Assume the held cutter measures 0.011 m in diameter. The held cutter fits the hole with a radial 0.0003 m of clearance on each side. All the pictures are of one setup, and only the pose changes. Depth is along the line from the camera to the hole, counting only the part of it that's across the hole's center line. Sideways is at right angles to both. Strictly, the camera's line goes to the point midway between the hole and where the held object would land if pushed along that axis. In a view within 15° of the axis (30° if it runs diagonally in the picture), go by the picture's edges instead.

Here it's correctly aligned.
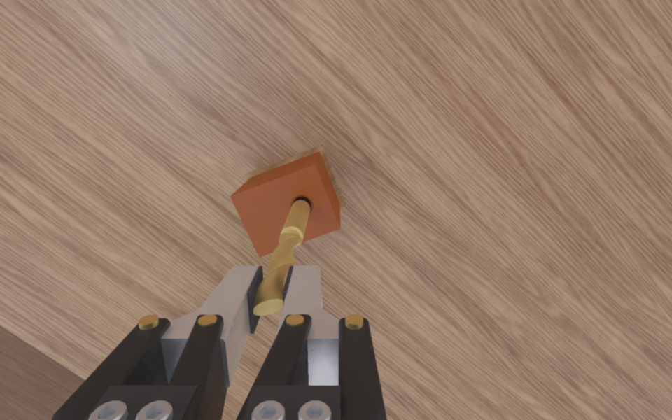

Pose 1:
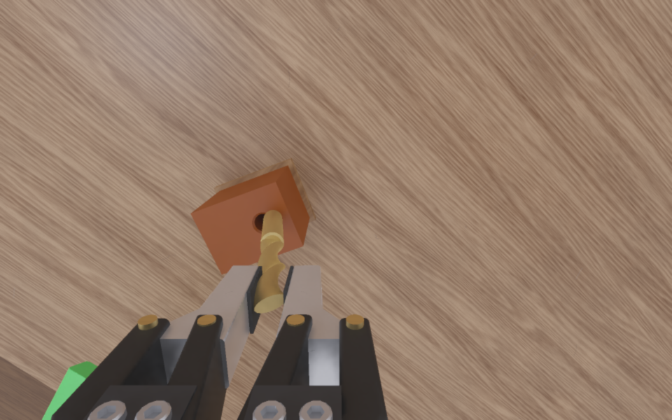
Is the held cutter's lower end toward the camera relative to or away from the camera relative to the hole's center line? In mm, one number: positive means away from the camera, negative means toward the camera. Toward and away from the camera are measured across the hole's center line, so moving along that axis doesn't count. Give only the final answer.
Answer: -6.1
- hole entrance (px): x=263, y=223
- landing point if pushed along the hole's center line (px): x=273, y=217

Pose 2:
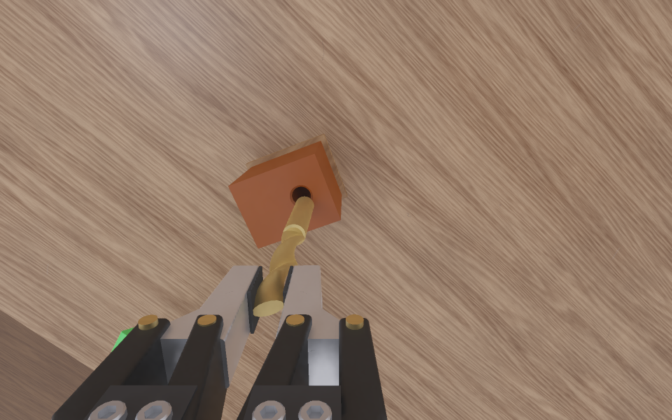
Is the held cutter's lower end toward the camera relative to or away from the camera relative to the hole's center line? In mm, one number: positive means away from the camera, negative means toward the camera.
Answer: +3.4
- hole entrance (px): x=301, y=196
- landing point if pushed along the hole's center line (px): x=305, y=203

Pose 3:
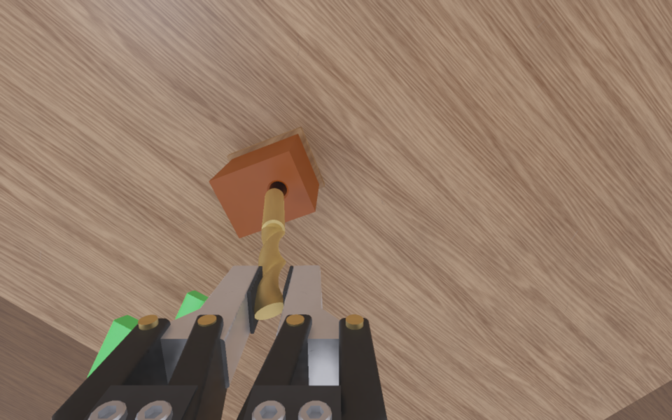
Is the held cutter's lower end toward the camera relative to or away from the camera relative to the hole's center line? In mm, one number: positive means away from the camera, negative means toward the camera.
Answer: -3.1
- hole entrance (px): x=277, y=190
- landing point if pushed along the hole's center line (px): x=279, y=186
